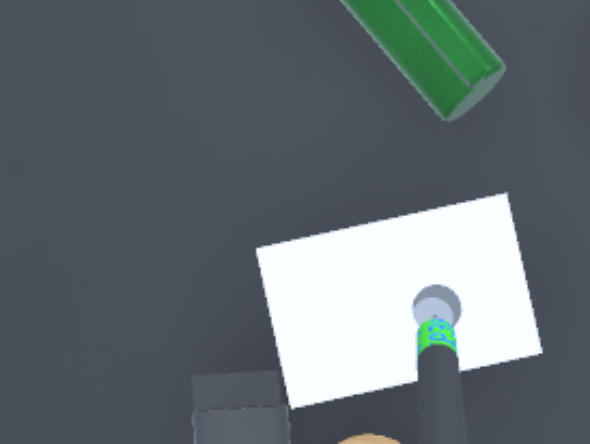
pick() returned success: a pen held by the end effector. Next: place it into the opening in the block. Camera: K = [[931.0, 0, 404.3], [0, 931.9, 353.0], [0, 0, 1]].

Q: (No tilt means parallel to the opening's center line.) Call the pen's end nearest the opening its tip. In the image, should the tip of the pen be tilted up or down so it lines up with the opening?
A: down
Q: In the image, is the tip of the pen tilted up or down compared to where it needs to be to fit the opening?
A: up
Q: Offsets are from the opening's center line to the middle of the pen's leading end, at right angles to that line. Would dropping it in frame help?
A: No
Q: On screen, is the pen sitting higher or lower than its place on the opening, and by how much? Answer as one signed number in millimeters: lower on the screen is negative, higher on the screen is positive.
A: -3 mm
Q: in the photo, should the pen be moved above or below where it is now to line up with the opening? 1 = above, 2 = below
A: 1
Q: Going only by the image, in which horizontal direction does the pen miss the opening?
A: Leftward
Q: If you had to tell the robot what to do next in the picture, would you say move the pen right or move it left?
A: I'd say move it right.
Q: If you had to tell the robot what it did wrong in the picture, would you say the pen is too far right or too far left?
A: I'd say it's too far left.
